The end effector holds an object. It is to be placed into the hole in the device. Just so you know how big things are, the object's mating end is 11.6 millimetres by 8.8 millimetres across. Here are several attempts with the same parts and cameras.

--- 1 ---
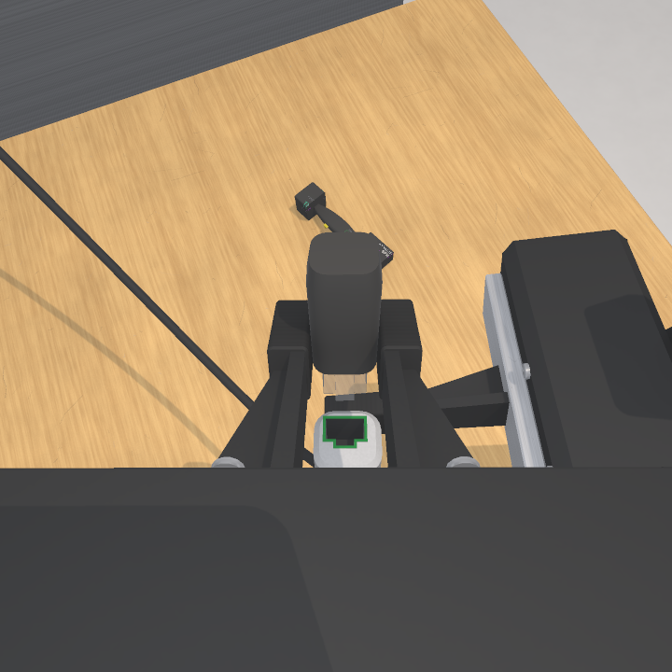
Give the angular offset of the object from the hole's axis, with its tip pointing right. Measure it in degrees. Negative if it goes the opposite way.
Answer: 0
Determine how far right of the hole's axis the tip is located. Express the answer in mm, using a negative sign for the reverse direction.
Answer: 0.0

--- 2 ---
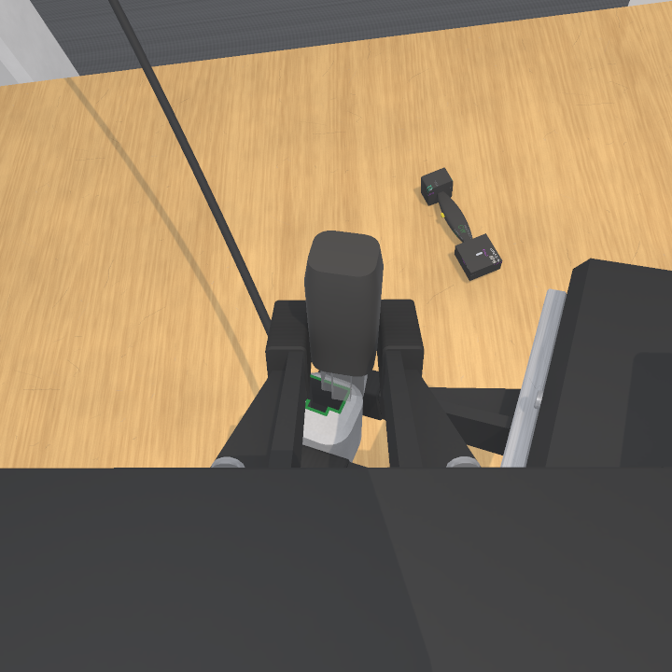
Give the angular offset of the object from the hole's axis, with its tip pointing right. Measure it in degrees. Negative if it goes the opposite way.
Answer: 0
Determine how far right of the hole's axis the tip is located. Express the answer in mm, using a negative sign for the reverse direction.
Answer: 6.0

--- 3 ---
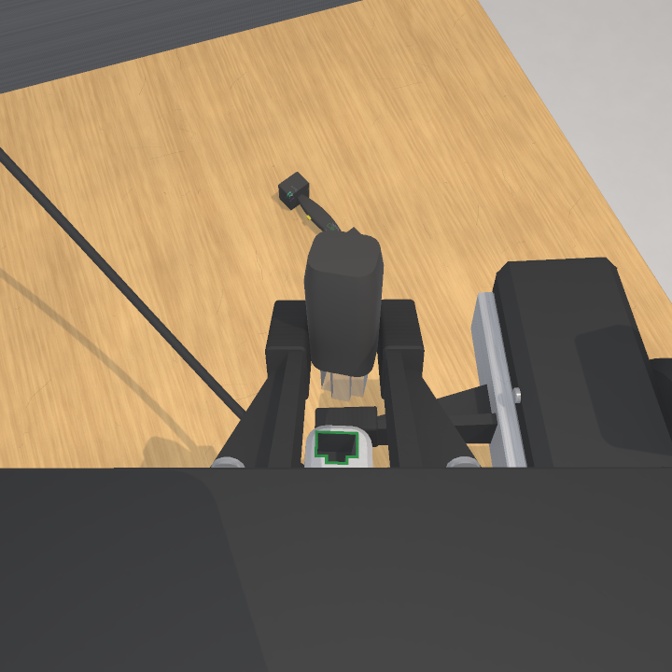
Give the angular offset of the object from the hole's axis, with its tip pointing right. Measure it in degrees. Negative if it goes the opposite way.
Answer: 5

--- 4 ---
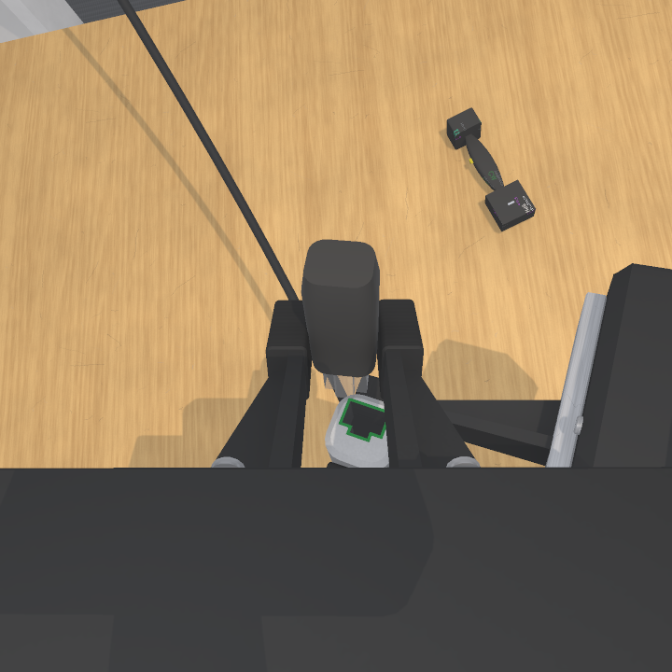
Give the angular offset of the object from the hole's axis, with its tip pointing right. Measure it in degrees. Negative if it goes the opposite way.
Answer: -3
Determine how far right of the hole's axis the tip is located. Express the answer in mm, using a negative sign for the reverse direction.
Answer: -3.3

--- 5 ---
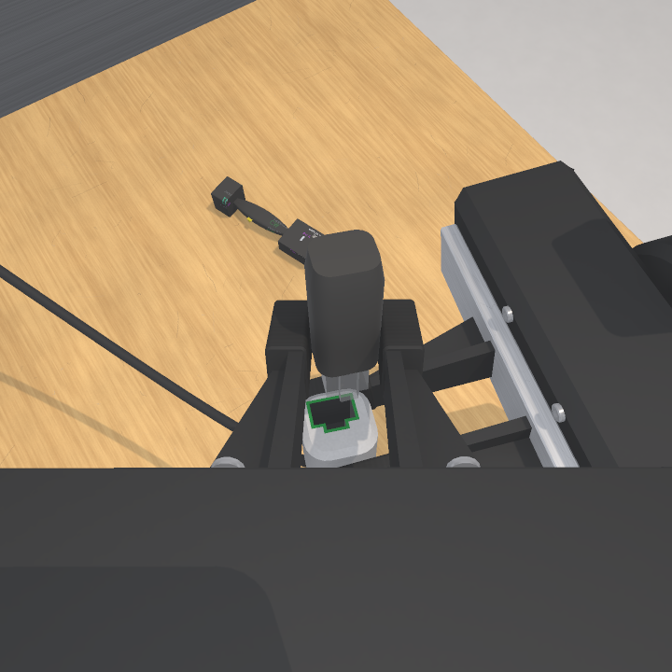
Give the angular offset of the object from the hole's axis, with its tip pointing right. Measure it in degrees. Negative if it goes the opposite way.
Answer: 0
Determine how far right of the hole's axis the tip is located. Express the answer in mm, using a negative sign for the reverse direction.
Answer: 3.7

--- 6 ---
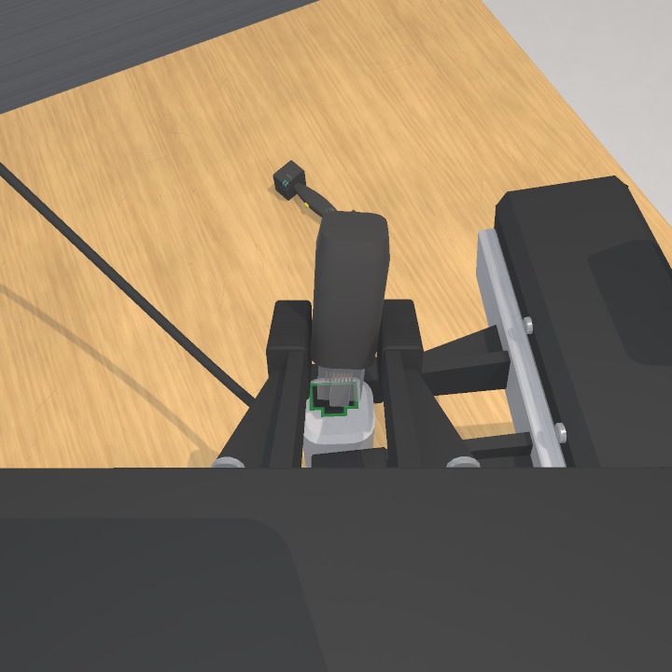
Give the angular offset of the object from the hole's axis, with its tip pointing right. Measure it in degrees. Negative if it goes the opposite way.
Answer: -5
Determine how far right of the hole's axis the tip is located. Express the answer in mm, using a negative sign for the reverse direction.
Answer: 1.5
